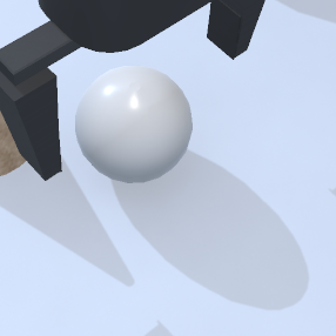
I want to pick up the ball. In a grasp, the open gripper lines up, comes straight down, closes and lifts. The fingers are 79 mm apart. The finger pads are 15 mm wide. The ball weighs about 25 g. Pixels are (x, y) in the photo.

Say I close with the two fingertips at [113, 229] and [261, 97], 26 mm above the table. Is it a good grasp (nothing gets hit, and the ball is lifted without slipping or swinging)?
No.
